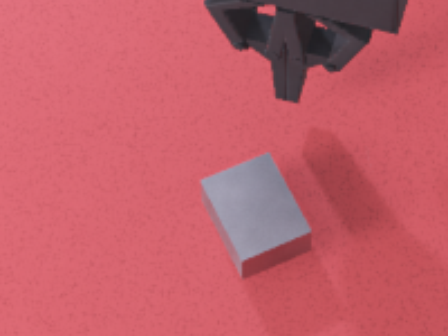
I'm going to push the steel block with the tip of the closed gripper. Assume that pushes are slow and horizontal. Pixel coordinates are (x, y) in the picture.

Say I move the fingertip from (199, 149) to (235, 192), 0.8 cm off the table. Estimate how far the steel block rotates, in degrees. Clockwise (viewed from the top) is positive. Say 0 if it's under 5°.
0
